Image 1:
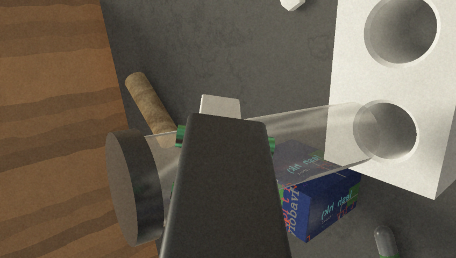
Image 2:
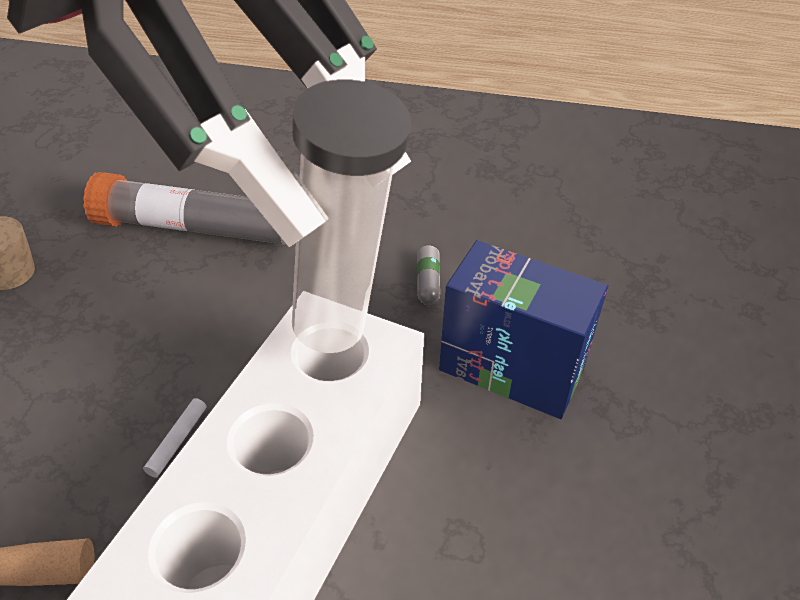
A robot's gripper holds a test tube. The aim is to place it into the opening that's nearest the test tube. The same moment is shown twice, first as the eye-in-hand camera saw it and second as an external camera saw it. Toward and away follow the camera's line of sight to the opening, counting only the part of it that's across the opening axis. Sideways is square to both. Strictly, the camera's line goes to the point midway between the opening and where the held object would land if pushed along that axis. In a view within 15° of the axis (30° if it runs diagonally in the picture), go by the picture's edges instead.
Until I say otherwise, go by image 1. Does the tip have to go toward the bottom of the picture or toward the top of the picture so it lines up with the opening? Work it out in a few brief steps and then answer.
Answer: Tip at (353, 132), opening at (383, 132)
Gap along the axis ≈ 24.0 mm
Pushed straight in, it lands at (378, 120)
Its miss has a component of 12.6 px toward the top of the picture
Scale that way ≈ 2.05 px/mm
Offset = 12.6 / 2.05 = 6.1 mm
So: Down
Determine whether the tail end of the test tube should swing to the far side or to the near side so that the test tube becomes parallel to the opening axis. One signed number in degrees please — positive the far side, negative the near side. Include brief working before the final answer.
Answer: If it were straight, the test tube would be seen about 34° from end-on
It's seen about 40° from end-on
Its tail end leans 40 - 34 = 6° to the far side, so its tip points to the near side
So: -6
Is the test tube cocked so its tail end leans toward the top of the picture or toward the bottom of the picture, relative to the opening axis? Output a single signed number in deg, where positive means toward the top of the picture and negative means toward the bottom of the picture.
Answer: +8
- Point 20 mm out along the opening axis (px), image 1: (363, 142)
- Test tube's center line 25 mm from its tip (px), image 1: (313, 142)
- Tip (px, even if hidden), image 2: (328, 324)
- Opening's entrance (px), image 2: (330, 350)
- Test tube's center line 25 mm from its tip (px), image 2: (332, 285)
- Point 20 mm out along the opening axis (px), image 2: (327, 319)
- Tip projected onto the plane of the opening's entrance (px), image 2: (331, 362)
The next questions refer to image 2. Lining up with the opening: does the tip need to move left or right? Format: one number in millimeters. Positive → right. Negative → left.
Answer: -0.1
